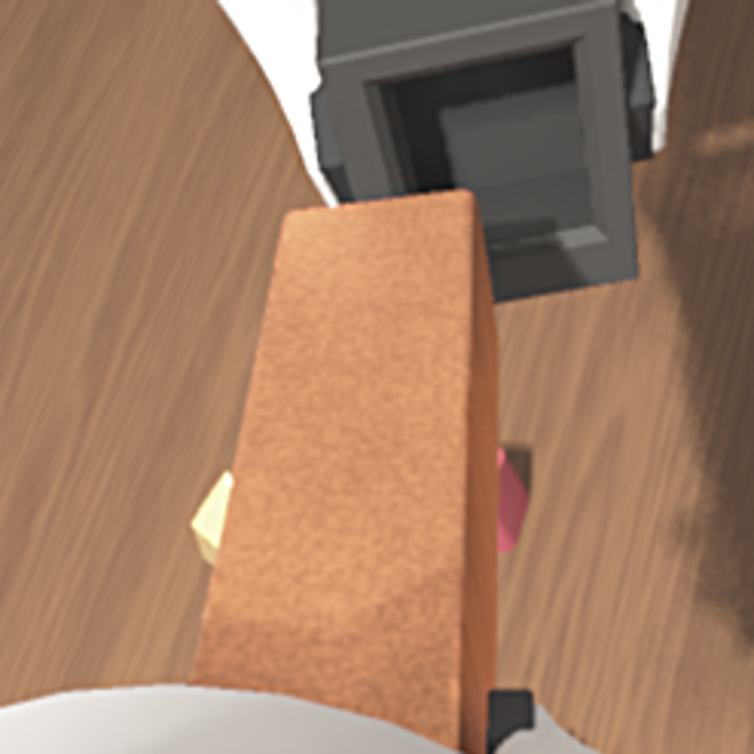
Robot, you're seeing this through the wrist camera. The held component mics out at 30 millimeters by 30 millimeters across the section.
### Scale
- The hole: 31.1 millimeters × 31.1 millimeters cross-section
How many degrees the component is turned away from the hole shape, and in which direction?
2.5° clockwise
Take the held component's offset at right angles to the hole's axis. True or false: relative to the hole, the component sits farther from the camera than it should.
True
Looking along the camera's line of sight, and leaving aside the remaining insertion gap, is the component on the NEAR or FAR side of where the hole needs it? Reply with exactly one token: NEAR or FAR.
FAR
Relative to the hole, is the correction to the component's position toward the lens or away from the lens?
Toward the lens
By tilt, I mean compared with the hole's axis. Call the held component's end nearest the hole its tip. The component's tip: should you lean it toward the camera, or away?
toward
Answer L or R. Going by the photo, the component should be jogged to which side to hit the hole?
R
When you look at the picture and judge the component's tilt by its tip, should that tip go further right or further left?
The tip should go further left.
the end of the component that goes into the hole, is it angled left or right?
right
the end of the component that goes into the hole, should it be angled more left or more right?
left
